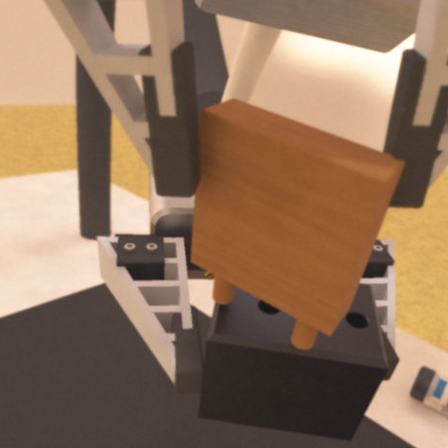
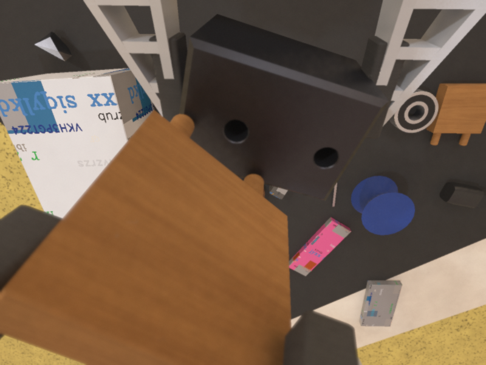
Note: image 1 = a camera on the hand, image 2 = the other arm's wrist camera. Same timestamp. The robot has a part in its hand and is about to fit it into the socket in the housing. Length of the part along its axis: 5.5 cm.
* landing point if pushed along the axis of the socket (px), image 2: (221, 151)
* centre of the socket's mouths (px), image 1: (313, 312)
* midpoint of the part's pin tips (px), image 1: (260, 319)
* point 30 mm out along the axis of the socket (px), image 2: (283, 224)
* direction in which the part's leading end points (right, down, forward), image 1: [-0.14, 0.76, 0.63]
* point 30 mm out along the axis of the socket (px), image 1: (339, 229)

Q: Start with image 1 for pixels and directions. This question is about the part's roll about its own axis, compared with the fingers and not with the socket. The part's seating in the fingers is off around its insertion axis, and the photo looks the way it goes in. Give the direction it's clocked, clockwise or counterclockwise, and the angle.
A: clockwise, 27.8°
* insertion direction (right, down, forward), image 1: [-0.14, 0.77, 0.63]

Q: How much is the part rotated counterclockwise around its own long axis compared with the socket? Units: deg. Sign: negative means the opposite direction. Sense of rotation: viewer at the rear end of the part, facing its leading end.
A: -27.6

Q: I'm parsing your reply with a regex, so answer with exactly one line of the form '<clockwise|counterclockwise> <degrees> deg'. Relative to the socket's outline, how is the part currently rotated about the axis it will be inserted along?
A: clockwise 27.6 deg

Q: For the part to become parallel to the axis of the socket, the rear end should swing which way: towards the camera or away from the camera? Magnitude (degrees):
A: away, 0.3°

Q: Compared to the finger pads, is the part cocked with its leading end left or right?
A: left
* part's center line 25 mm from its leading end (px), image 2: (202, 216)
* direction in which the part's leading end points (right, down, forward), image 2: [0.10, -0.62, 0.78]
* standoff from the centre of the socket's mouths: 1.2 mm
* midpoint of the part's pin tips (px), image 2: (220, 154)
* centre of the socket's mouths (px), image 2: (281, 145)
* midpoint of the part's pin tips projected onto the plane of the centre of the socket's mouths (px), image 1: (260, 322)
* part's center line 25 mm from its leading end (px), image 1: (275, 249)

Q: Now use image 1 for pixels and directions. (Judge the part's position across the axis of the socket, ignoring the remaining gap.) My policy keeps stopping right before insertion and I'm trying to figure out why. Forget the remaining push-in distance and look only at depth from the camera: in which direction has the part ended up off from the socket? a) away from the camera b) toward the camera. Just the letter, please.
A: b
